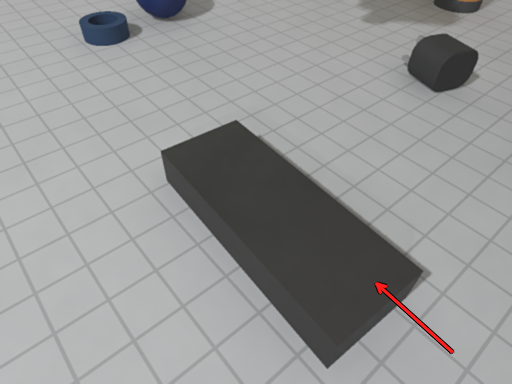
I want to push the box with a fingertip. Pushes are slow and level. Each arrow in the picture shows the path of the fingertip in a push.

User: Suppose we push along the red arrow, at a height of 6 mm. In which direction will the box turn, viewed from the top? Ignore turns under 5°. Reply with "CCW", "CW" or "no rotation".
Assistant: no rotation
